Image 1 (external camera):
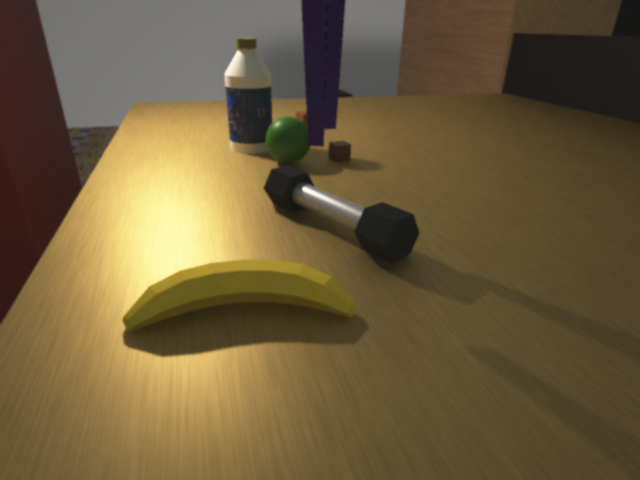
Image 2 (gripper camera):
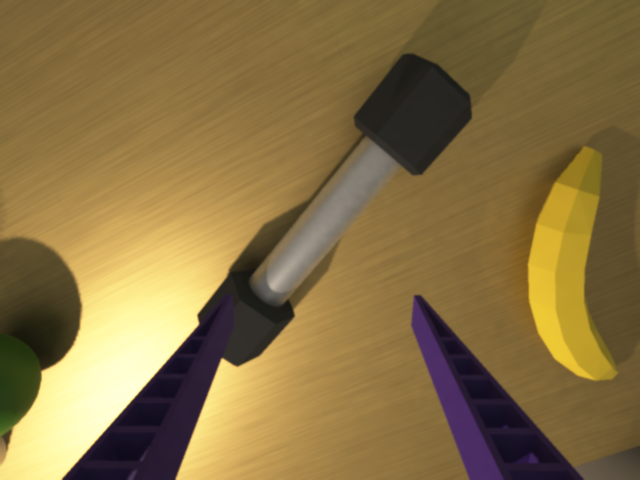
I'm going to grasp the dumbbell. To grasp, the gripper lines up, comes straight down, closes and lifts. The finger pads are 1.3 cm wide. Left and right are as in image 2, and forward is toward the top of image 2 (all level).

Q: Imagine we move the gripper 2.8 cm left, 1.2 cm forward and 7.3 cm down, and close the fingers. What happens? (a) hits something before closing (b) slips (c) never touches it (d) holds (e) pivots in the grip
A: a

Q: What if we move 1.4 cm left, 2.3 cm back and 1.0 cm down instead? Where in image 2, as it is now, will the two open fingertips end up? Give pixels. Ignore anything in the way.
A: (209, 345) and (369, 346)

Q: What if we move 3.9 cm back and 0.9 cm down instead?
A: (244, 379) and (400, 380)

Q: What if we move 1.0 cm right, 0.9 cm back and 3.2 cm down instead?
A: (272, 292) and (418, 292)

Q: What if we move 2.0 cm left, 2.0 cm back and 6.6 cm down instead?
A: (226, 281) and (347, 281)

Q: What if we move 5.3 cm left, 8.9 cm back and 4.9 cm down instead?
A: (172, 402) and (288, 402)

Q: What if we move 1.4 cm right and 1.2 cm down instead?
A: (275, 294) and (440, 294)

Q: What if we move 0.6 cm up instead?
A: (229, 318) and (416, 318)

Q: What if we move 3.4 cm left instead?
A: (144, 309) and (322, 310)
